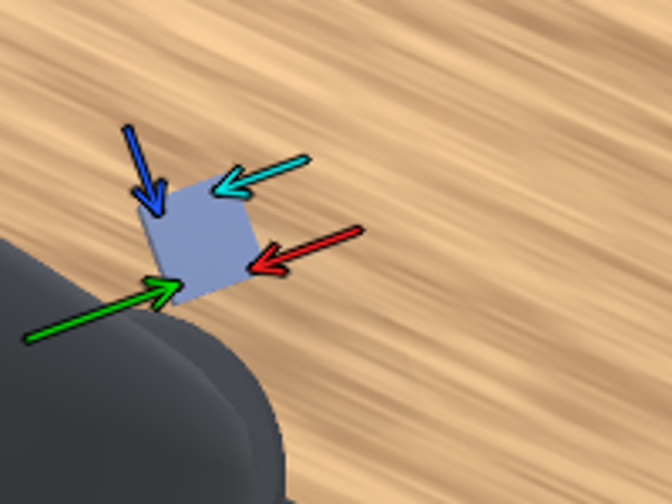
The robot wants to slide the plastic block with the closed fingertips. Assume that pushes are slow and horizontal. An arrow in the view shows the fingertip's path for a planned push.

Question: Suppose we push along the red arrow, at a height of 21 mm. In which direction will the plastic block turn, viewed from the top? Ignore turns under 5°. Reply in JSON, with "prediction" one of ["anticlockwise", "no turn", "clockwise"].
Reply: {"prediction": "clockwise"}
